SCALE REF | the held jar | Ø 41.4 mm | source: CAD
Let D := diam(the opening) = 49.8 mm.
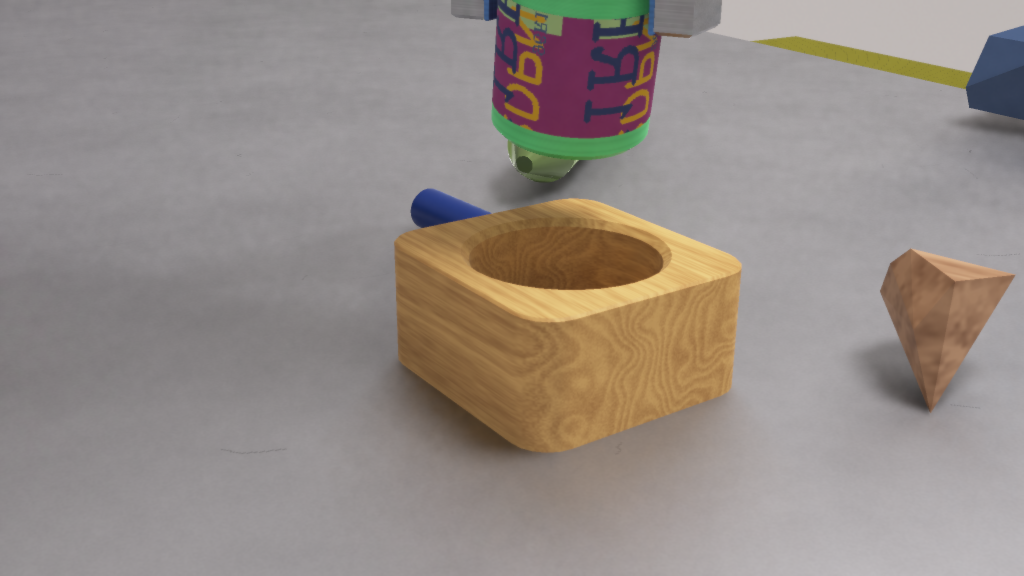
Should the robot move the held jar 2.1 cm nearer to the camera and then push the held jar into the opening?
No. Tilt the held jar's upper end 3.9° to the left and 11.3° further from the camera, pivoting on its leading end. Then make that move, and guide it straight in.
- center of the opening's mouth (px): (565, 250)
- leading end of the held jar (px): (569, 127)
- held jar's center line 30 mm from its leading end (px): (579, 18)
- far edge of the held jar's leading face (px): (570, 98)
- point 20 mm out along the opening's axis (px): (567, 175)
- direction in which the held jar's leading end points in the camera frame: [-0.06, 0.83, 0.55]
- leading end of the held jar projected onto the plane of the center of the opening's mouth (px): (566, 224)
